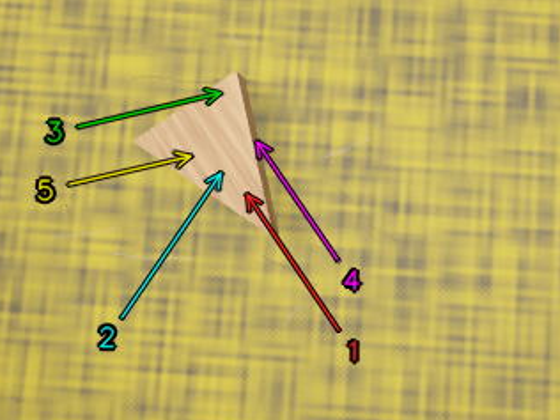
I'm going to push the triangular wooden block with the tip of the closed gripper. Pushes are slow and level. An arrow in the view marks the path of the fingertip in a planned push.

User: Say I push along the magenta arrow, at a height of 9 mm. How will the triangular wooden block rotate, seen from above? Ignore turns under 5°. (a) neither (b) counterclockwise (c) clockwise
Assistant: a
